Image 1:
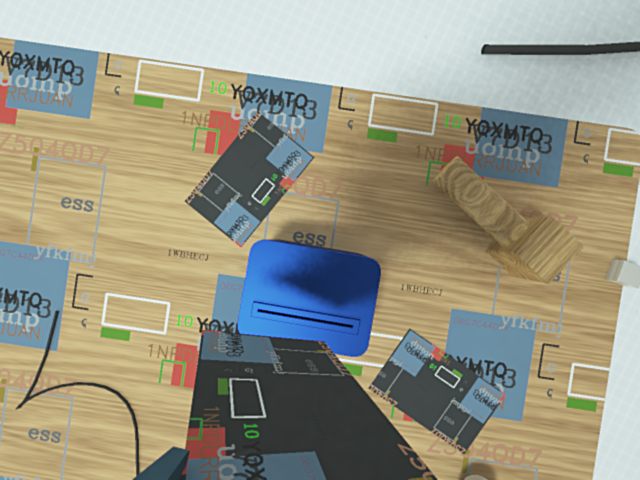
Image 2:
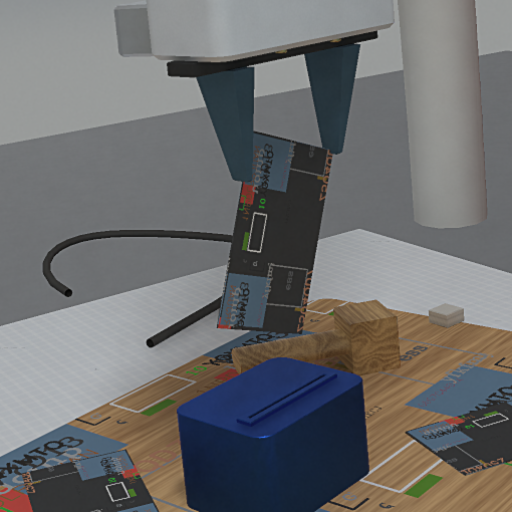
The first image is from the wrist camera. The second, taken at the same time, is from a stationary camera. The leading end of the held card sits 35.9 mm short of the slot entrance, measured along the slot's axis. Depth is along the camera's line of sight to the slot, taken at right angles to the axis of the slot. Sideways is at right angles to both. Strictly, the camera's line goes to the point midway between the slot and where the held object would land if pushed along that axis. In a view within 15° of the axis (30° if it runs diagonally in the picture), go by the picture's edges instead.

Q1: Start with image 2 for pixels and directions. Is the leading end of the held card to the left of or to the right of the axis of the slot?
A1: left
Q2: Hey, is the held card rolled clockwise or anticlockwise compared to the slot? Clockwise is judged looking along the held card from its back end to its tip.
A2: clockwise
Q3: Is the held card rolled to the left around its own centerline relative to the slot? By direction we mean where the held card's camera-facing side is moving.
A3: yes
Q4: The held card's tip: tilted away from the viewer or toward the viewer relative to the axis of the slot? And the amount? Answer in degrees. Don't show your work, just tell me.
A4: toward, 15°
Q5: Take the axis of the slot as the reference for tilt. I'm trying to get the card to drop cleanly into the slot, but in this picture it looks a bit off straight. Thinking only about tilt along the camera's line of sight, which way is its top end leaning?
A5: Away from the camera
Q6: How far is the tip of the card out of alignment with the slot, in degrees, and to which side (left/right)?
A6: 15 degrees, left
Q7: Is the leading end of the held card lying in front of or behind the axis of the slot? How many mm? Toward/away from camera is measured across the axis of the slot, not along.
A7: in front, 11 mm
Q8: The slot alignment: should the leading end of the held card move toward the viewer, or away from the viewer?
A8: away
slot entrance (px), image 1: (305, 318)
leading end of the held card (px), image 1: (267, 336)
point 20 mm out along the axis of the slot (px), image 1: (302, 330)
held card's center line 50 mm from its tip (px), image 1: (298, 414)
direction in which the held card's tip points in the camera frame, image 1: [-0.34, -0.09, 0.94]
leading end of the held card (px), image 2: (260, 331)
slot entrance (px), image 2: (288, 395)
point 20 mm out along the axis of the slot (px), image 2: (284, 354)
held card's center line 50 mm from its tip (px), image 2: (280, 220)
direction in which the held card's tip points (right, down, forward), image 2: [-0.17, 0.98, -0.05]
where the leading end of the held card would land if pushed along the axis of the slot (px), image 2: (267, 406)
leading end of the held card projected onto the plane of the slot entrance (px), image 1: (280, 314)
